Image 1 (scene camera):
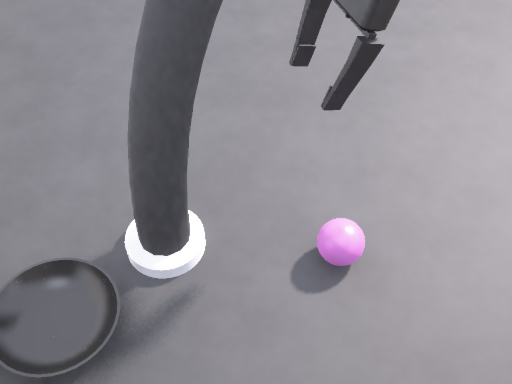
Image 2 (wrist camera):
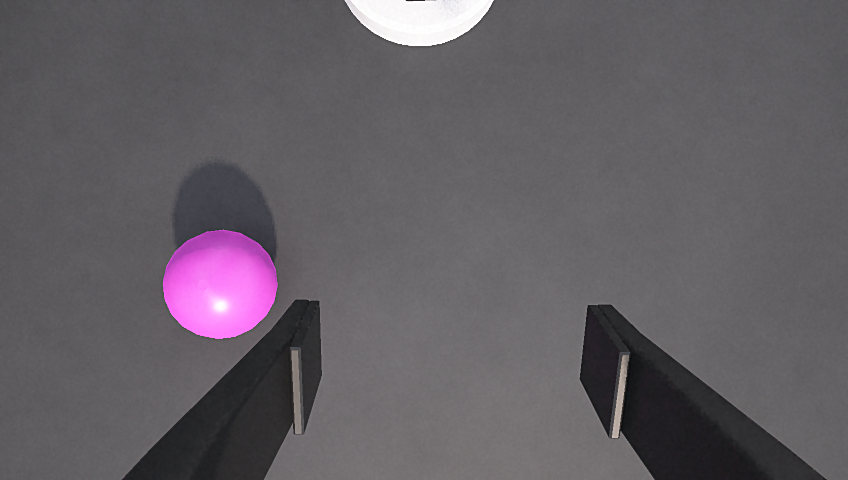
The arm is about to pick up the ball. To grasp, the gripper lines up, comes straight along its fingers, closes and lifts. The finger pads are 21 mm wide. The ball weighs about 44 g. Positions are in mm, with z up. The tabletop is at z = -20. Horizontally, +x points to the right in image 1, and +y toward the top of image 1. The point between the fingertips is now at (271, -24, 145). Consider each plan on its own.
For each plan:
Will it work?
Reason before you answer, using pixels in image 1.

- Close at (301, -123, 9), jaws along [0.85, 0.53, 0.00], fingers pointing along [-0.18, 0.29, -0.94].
Open fingertips: (314, 254) and (364, 227)
Their height above the table: 29 mm
Way in: clear.
The fingers overlap it by 23 mm from their tips.
Width at the pads: 51 mm
Once gripped, the pads press on it about 10° from head-on.
Weight: about 44 g
Center of mass: (340, 242)
The pads can hold that.
Answer: Yes.

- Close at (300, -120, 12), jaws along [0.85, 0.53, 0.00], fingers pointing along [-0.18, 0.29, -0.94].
Open fingertips: (314, 250) and (363, 223)
Their height above the table: 32 mm
Way in: clear.
The fingers overlap it by 22 mm from their tips.
Width at the pads: 50 mm
Once gripped, the pads press on it about 10° from head-on.
Weight: about 44 g
Center of mass: (340, 242)
The pads can hold that.
Answer: Yes.

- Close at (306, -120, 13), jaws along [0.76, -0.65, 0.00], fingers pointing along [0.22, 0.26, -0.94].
Open fingertips: (319, 220) and (369, 252)
Their height above the table: 33 mm
Way in: clear.
The fingers overlap it by 21 mm from their tips.
Width at the pads: 50 mm
Once gripped, the pads press on it about 10° from head-on.
Weight: about 44 g
Center of mass: (340, 242)
The pads can hold that.
Answer: Yes.

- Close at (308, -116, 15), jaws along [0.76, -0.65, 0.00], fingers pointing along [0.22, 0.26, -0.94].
Open fingertips: (321, 216) and (371, 248)
Their height above the table: 35 mm
Way in: clear.
The fingers overlap it by 20 mm from their tips.
Width at the pads: 49 mm
Once gripped, the pads press on it about 10° from head-on.
Weight: about 44 g
Center of mass: (340, 242)
The pads can hold that.
Answer: Yes.

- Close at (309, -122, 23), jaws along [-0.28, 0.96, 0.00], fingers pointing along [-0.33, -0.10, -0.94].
Open fingertips: (337, 208) and (360, 257)
Their height above the table: 43 mm
Way in: clear.
The fingers overlap it by 8 mm from their tips.
They meet a corner or a slope.
That's too steep for friction to hold.
Answer: No.

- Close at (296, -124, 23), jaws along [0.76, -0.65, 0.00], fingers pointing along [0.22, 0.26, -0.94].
Open fingertips: (311, 217) and (361, 250)
Their height above the table: 43 mm
Way in: clear.
The fingers overlap it by 9 mm from their tips.
They meet a corner or a slope.
That's too steep for friction to hold.
Answer: No.

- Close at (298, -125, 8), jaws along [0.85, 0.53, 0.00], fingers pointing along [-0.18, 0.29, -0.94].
Open fingertips: (312, 256) and (361, 229)
Their height above the table: 28 mm
Way in: clear.
The fingers overlap it by 24 mm from their tips.
Width at the pads: 51 mm
Once gripped, the pads press on it about 10° from head-on.
Weight: about 44 g
Center of mass: (340, 242)
The pads can hold that.
Answer: Yes.

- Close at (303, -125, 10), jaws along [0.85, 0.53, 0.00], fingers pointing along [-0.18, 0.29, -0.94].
Open fingertips: (316, 255) and (366, 228)
Their height above the table: 30 mm
Way in: clear.
The fingers overlap it by 21 mm from their tips.
Width at the pads: 50 mm
Once gripped, the pads press on it about 10° from head-on.
Weight: about 44 g
Center of mass: (340, 242)
The pads can hold that.
Answer: Yes.
